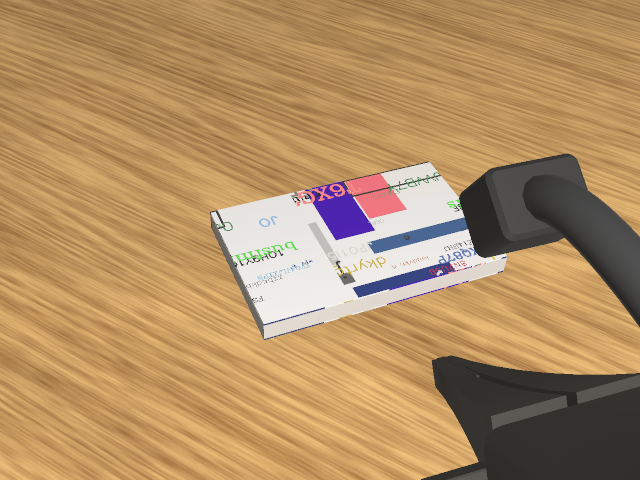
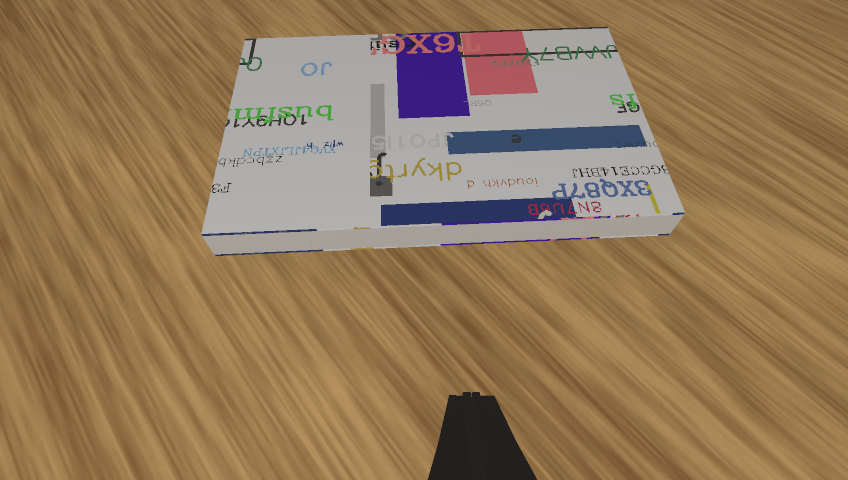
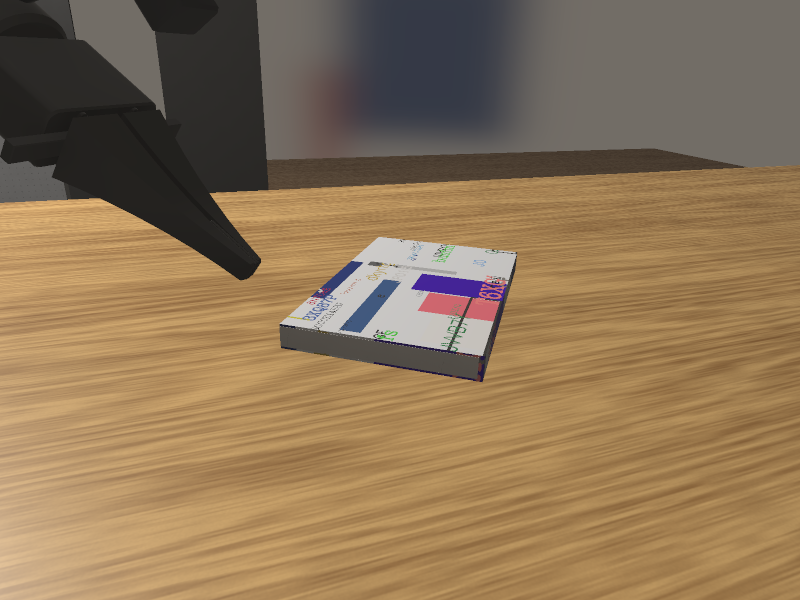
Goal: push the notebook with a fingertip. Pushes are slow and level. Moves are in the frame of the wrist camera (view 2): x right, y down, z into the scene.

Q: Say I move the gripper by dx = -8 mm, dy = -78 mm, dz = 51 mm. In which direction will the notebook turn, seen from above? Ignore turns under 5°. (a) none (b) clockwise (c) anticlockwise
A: a
